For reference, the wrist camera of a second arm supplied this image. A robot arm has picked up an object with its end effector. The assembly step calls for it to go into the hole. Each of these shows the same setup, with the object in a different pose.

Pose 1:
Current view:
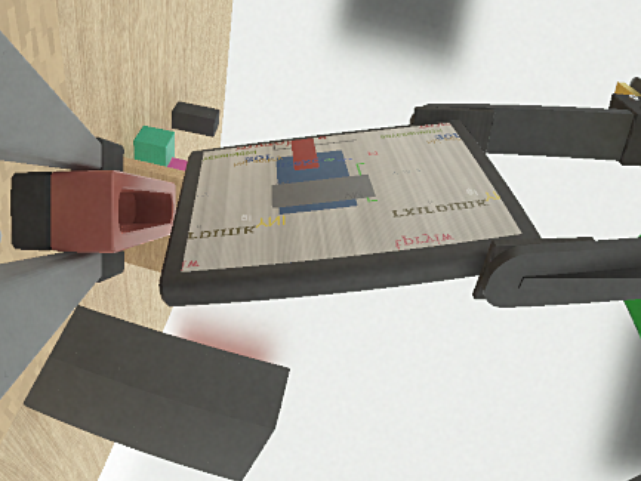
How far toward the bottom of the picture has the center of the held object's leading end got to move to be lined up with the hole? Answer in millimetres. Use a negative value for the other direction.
-2

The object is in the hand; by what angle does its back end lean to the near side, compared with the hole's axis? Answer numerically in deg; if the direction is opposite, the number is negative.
4

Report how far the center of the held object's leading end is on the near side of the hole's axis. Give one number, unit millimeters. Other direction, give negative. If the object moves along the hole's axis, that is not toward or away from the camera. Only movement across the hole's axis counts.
4

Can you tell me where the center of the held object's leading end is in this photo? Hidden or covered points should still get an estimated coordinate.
(178, 217)

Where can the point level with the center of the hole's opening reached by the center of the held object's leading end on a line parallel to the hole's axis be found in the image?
(148, 216)

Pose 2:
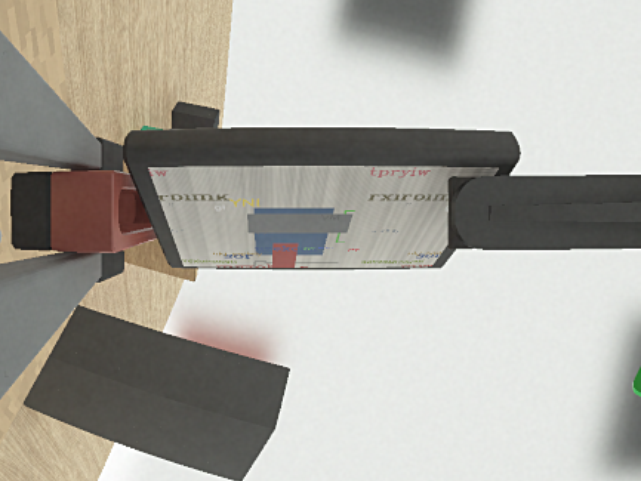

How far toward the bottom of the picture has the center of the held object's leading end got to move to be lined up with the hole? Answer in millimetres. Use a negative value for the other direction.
0

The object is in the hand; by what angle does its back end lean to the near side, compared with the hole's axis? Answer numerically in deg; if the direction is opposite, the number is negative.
0

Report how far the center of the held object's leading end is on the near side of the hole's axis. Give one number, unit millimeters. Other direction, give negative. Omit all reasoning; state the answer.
8

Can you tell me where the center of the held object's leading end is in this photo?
(151, 211)

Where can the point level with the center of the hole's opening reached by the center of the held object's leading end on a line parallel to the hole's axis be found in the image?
(144, 211)

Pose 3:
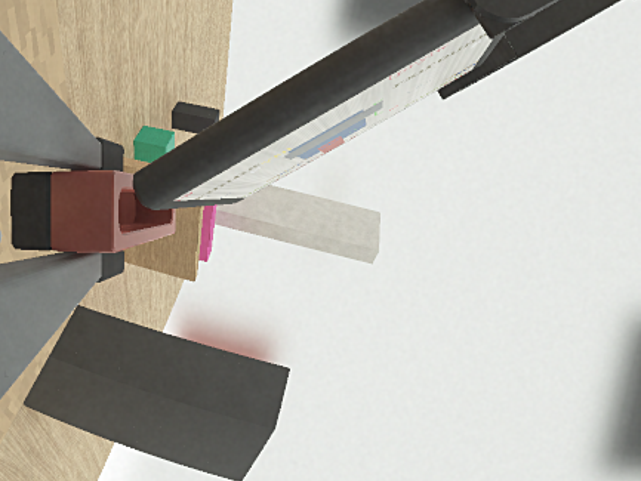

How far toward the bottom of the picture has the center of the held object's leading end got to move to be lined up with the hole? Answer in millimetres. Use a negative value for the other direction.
4

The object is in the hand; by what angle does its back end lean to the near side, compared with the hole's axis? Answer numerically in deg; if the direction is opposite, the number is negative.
14

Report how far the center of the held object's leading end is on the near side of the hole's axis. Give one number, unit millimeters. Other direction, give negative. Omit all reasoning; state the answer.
12

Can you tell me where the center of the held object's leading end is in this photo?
(192, 193)

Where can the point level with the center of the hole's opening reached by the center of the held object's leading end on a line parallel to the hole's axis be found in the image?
(141, 193)

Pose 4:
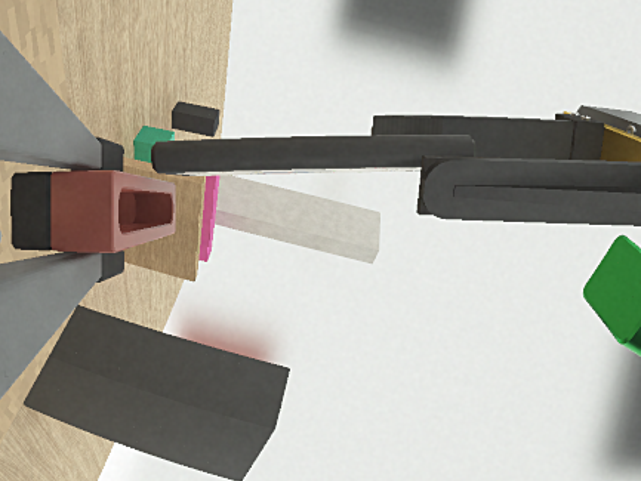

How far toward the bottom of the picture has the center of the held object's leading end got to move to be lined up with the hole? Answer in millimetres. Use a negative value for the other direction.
14

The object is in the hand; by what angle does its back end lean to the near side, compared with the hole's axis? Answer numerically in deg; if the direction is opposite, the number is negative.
0

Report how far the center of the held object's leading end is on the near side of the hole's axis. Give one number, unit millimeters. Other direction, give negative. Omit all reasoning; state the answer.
-19

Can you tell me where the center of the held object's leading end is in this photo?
(172, 162)

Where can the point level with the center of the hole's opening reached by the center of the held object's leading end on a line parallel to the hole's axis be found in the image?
(166, 162)

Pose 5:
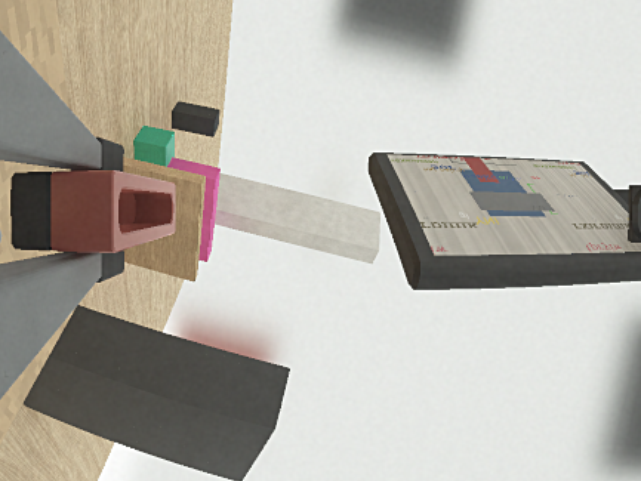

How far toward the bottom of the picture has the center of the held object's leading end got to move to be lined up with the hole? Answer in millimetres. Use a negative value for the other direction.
0

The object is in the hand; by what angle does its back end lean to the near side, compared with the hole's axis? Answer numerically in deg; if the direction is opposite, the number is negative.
0

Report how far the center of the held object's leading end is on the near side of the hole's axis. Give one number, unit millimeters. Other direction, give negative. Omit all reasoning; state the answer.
0

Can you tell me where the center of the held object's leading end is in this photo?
(387, 209)

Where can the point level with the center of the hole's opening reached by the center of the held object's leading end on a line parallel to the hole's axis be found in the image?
(152, 209)

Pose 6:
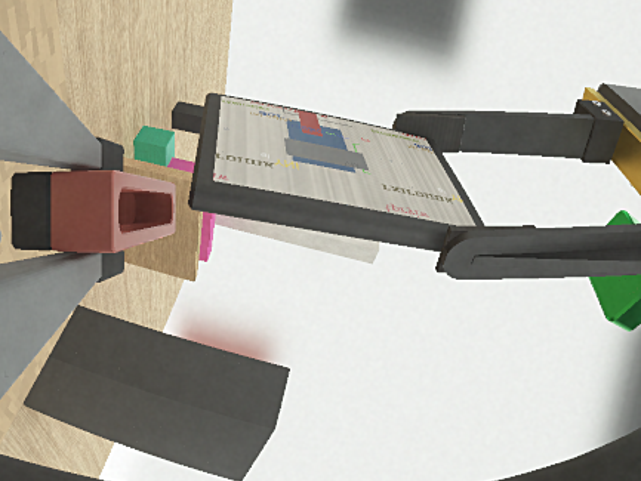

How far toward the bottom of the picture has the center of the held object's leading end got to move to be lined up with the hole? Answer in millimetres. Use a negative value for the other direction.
19

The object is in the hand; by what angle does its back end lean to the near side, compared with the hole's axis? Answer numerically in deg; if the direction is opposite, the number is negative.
-9

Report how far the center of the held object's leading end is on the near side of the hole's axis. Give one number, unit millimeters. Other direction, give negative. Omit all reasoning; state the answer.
-11

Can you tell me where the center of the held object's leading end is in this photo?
(198, 140)

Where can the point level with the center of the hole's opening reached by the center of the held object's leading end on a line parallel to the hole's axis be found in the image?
(159, 141)
